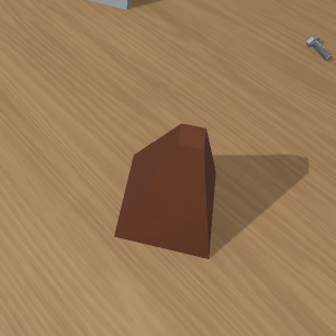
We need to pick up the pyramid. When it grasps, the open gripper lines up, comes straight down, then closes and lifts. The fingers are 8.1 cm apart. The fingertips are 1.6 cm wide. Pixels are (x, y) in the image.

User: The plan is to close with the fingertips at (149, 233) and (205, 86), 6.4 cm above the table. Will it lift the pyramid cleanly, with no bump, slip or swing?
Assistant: Yes
